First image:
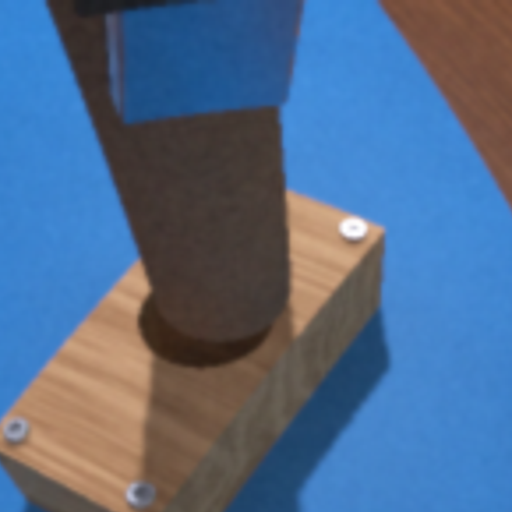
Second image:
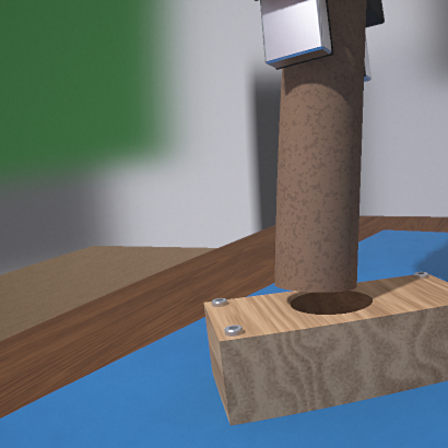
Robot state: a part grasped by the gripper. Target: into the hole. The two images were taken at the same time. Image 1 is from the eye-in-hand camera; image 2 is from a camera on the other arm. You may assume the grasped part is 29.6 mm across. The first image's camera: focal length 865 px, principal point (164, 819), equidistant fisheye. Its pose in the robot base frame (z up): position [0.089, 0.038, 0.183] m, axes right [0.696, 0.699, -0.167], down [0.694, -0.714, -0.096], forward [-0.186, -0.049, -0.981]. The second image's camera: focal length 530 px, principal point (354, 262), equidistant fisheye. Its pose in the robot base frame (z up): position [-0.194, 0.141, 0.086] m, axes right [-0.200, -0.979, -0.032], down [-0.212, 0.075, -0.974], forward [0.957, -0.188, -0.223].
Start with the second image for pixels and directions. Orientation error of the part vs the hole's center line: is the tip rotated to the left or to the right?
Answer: left
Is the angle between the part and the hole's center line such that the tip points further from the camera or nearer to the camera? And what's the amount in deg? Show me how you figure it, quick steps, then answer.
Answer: If it were straight, the part would be seen about 75° from end-on
It's seen about 81° from end-on
Its back end leans 81 - 75 = 6° further from the camera, so its tip points nearer to the camera
Answer: 6° nearer
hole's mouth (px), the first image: (205, 314)
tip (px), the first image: (221, 284)
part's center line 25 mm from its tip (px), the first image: (208, 217)
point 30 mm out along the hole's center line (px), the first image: (185, 222)
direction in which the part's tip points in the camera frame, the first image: [0.16, -0.04, 0.99]
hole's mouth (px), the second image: (331, 301)
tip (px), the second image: (315, 285)
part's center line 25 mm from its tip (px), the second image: (317, 215)
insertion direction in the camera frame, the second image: [0.03, 0.97, 0.22]
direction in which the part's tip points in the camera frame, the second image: [-0.03, 0.99, 0.11]
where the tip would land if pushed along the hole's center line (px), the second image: (316, 302)
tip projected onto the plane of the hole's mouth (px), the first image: (225, 302)
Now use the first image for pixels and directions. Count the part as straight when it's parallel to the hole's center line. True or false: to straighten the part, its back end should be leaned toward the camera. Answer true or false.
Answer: false
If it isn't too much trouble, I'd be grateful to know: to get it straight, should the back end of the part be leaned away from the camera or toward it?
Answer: Away
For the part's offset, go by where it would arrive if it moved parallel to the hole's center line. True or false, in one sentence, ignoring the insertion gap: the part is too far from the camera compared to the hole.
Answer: True, it is too far from the camera.
